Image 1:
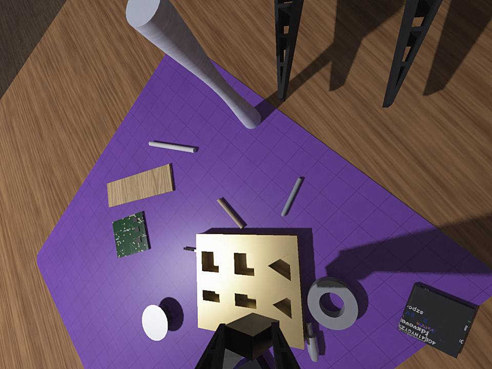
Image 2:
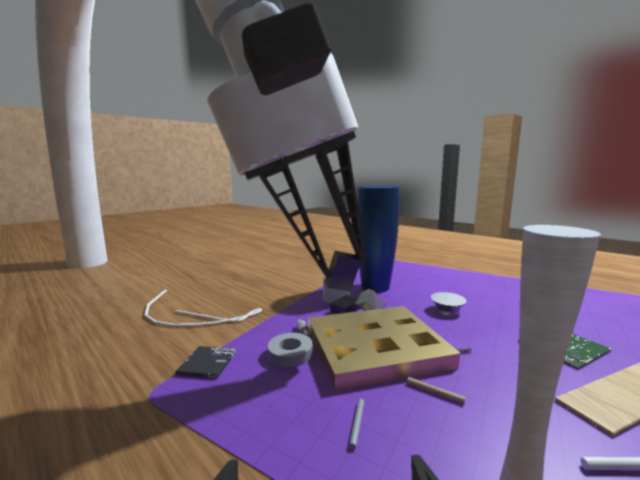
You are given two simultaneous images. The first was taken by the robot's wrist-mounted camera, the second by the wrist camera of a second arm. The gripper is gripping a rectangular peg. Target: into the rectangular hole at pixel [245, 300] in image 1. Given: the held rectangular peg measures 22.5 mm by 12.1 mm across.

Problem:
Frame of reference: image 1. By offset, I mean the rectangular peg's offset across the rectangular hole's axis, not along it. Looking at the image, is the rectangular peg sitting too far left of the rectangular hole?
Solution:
No
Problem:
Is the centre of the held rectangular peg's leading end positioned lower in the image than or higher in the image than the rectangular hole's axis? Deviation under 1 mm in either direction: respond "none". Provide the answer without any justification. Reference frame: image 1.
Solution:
Higher
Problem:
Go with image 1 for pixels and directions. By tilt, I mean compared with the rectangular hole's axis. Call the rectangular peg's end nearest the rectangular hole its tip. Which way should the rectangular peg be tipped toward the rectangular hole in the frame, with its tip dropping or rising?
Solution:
rising
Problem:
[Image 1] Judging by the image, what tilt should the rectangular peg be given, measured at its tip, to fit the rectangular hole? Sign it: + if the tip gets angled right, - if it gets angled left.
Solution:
-15°
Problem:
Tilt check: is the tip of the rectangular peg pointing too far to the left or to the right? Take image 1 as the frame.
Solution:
right
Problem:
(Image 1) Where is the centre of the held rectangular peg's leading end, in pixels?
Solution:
(265, 325)
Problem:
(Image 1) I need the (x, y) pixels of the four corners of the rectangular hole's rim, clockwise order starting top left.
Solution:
(234, 293), (255, 295), (256, 309), (235, 305)
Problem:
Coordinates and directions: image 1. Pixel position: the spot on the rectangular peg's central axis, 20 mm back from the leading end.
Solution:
(248, 335)
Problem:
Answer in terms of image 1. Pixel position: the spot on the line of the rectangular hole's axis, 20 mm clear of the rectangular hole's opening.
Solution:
(237, 310)
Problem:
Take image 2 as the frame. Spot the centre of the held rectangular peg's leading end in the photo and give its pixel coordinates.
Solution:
(337, 286)
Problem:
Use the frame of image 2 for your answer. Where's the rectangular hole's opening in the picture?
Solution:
(369, 326)
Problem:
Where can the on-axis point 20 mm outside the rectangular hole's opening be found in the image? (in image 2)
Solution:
(369, 307)
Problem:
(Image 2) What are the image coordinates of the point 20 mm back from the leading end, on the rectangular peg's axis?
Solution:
(344, 267)
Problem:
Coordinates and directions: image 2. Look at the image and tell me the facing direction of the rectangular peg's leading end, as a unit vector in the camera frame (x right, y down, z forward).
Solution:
[-0.28, 0.91, 0.31]
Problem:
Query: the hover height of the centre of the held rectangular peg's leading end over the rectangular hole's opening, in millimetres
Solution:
48.6
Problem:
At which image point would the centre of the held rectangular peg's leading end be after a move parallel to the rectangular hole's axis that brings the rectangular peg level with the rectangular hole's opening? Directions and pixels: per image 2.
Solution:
(337, 335)
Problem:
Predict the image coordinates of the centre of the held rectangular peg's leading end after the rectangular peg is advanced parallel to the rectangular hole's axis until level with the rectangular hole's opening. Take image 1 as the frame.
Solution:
(280, 296)
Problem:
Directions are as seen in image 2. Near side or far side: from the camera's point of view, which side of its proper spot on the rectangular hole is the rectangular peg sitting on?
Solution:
Near side
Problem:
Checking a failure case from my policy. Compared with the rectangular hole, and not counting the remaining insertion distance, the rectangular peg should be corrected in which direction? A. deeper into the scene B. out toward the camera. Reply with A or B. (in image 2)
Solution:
A
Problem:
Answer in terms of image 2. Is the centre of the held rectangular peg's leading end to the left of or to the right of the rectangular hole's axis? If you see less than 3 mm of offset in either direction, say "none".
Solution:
Left
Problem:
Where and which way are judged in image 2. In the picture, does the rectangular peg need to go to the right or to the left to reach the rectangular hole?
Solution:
It needs to go to the right.
